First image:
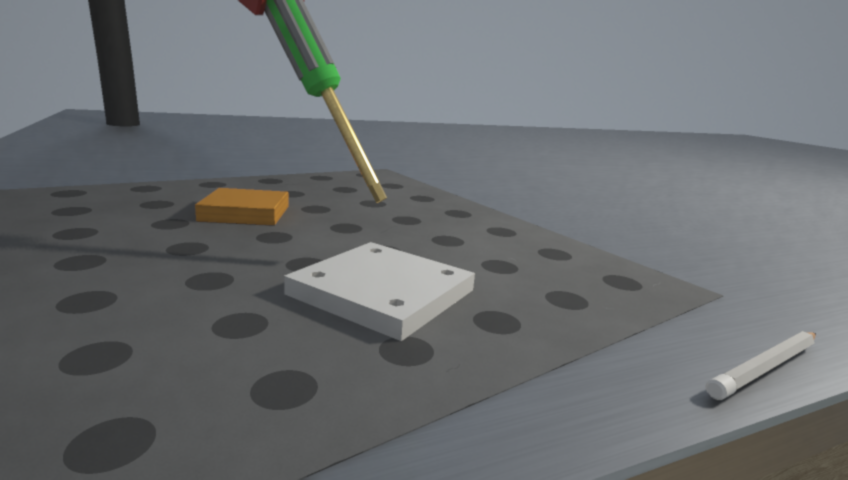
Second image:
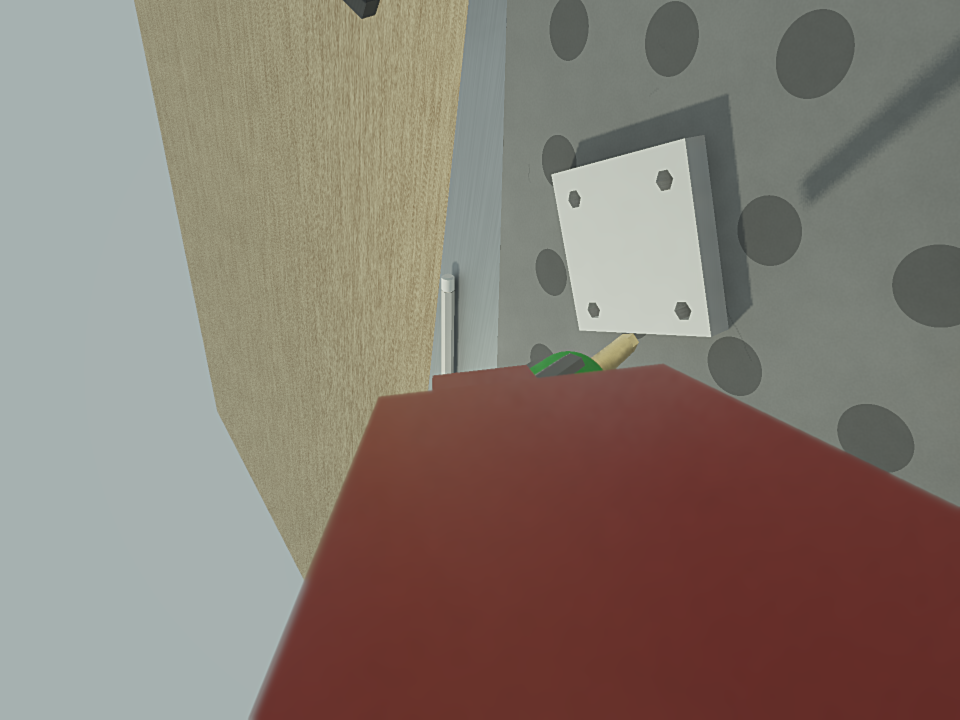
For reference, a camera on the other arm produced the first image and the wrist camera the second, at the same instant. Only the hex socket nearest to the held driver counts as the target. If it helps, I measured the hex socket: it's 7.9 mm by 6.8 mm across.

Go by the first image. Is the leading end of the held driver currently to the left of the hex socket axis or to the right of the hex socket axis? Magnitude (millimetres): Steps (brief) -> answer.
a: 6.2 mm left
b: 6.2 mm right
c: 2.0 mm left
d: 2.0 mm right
Leading end at [381, 200], hex socket at [375, 250]
Gap along the axis ≈ 28.5 mm
Pushed straight in, it lands at [379, 248]
Its miss has a component of 3.6 px right
Scale that way ≈ 1.76 px/mm
Offset = 3.6 / 1.76 = 2.0 mm
Final answer: d
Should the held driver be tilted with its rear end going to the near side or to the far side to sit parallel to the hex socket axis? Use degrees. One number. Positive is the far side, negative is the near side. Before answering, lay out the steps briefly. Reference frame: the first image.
If it were straight, the held driver would be seen about 75° from end-on
It's seen about 92° from end-on
Its rear end leans 92 - 75 = 17° to the far side, so its leading end points to the near side
Final answer: -17
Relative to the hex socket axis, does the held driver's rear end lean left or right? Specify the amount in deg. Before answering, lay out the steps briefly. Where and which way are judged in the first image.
Leading end at [381, 200]
50 mm back along its center line: [340, 118]
If it were straight, that would be at [386, 108]
The difference has a component of 46.3 px left
At about 1.89 px/mm, that's 46.3 / 1.89 = 24.5 mm
Its rear end leans asin(24.5 / 50) = 29° that way, so its leading end points right
Final answer: Left, 29°
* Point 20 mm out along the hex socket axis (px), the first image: [377, 216]
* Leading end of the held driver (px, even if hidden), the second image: [628, 342]
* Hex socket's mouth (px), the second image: [682, 310]
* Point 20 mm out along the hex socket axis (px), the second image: [644, 325]
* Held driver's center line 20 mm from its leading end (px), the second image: [615, 353]
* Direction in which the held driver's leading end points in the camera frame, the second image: [0.41, -0.21, 0.89]
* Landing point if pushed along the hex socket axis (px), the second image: [684, 320]
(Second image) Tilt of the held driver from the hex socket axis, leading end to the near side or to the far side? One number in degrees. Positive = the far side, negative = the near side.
33
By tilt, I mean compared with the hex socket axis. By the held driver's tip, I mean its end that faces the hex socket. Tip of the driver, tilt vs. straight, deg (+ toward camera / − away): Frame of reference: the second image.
-33°
